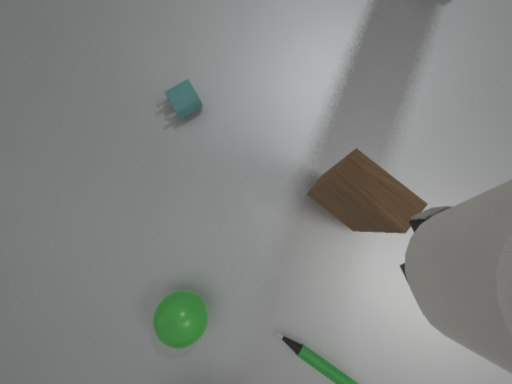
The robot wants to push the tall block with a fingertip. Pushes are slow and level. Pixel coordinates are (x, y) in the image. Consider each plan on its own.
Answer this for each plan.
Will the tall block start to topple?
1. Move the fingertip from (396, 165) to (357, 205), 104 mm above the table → Yes
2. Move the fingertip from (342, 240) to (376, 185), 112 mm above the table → Yes
